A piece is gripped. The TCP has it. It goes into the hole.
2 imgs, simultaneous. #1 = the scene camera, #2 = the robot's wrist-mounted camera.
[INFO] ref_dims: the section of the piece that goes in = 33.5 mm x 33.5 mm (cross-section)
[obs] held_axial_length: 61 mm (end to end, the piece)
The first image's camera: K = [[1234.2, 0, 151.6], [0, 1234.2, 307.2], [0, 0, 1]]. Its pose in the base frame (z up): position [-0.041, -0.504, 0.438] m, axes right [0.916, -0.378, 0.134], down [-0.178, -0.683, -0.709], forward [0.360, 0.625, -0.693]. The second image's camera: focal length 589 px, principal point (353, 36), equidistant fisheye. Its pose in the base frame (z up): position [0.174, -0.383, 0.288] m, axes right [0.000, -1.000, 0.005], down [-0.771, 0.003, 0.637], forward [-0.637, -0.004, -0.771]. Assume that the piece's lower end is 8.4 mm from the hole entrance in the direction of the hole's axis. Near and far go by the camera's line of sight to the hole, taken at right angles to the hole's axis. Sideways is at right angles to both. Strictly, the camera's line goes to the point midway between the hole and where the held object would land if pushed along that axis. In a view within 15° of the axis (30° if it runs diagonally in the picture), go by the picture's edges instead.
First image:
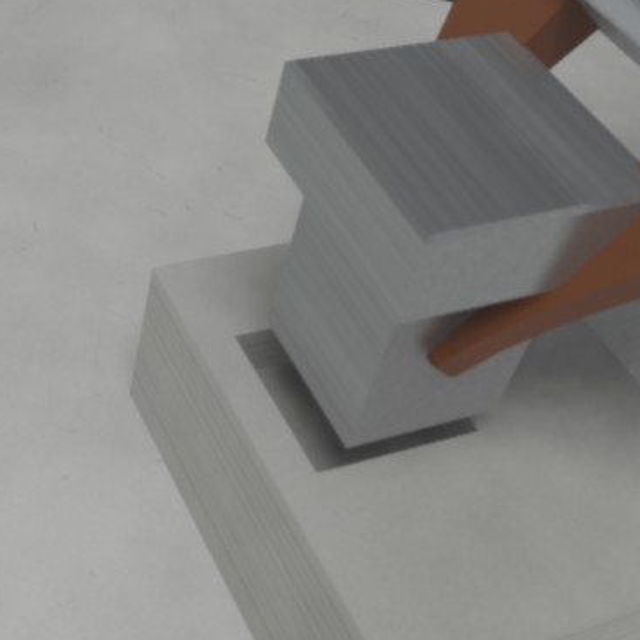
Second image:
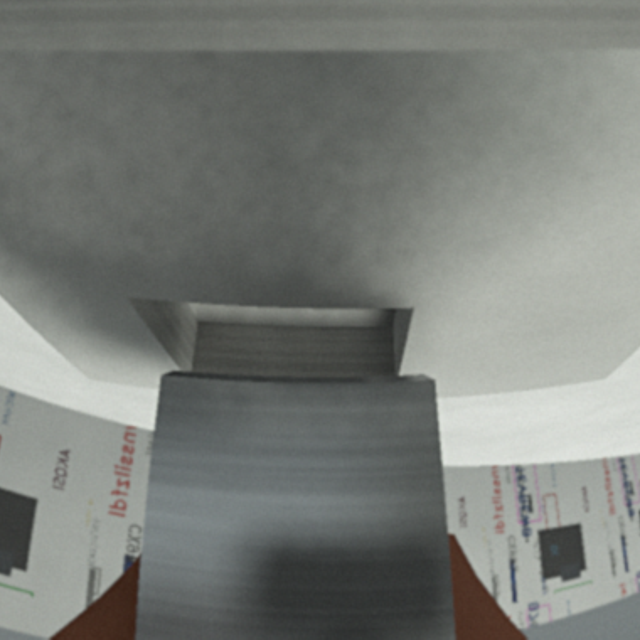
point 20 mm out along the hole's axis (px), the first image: (379, 314)
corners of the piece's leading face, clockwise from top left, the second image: (173, 370), (423, 373), (404, 424), (220, 423)
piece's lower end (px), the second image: (305, 406)
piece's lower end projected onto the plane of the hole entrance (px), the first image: (366, 396)
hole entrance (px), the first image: (353, 382)
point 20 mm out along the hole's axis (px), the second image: (273, 479)
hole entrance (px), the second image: (280, 355)
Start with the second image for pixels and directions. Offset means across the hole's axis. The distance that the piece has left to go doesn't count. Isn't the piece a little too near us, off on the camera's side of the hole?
Yes
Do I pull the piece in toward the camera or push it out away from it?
Push it out away from the camera, 1 mm.
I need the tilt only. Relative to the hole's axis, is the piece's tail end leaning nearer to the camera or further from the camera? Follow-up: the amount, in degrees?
further, 0.5°
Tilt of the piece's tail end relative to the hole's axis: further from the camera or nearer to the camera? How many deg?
further, 0.5°
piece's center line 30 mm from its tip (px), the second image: (304, 603)
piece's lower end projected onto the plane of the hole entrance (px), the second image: (307, 354)
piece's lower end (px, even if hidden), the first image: (377, 368)
